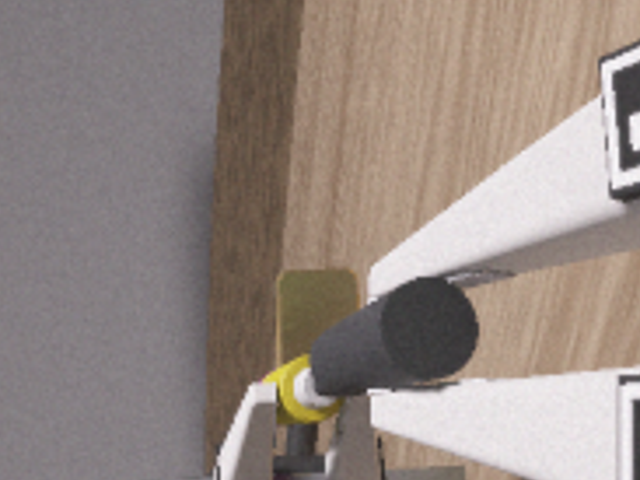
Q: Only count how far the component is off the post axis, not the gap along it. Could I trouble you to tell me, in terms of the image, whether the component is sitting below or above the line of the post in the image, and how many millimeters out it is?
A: Above, 3.6 mm
